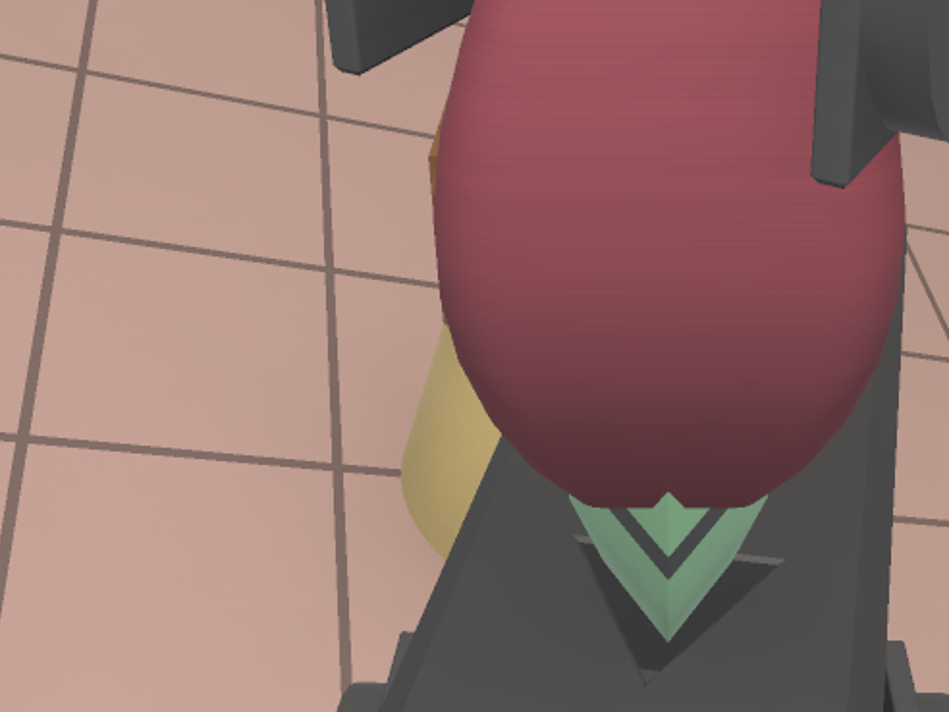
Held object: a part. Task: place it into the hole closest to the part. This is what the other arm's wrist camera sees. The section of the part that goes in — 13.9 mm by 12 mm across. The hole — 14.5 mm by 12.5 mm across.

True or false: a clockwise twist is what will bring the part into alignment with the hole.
True
